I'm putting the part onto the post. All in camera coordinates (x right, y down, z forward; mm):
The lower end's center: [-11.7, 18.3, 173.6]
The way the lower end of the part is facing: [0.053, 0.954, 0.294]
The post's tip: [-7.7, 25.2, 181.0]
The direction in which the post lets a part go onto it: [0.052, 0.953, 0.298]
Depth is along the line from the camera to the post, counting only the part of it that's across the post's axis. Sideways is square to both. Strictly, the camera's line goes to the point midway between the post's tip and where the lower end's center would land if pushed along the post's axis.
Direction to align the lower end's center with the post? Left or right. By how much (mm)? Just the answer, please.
Right, 4 mm

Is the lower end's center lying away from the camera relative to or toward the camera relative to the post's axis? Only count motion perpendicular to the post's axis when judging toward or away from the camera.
Toward

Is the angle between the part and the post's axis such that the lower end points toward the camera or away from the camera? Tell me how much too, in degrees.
0 deg
